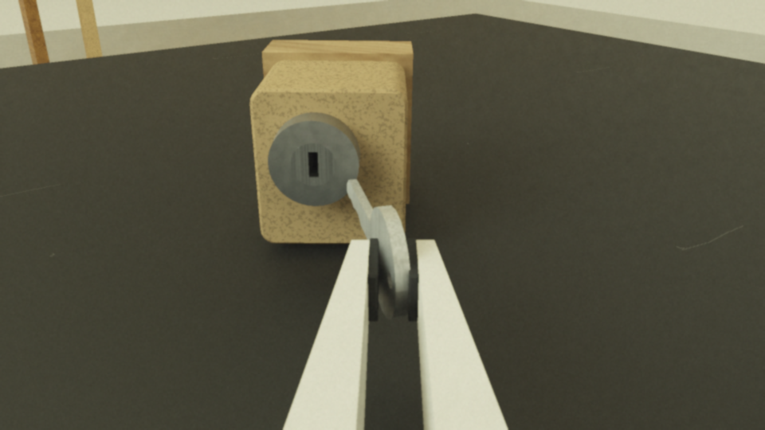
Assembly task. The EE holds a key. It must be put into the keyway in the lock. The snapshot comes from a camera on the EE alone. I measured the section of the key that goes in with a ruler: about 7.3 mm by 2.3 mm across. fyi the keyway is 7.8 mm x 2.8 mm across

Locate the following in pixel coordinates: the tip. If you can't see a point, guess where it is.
(350, 187)
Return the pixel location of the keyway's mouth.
(313, 164)
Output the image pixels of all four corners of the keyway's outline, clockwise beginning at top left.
(307, 152), (317, 152), (318, 177), (309, 177)
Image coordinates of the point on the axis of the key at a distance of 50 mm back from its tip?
(393, 271)
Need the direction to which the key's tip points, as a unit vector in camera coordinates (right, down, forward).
[-0.24, -0.42, 0.87]
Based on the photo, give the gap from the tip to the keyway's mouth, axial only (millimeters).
3.0 mm
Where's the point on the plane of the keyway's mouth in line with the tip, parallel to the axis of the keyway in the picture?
(351, 183)
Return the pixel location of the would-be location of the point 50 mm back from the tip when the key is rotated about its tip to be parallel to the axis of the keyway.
(339, 274)
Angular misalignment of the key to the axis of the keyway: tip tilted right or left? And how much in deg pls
Left, 13.6 degrees
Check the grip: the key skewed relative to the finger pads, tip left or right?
Left
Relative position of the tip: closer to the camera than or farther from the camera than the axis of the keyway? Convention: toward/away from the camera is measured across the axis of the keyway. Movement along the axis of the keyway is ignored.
Farther
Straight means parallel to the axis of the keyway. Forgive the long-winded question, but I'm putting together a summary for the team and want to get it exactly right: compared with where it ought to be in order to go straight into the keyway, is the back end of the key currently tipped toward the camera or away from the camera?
Toward
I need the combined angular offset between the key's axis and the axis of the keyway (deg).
14.0 degrees
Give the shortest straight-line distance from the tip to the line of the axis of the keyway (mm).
12.5 mm
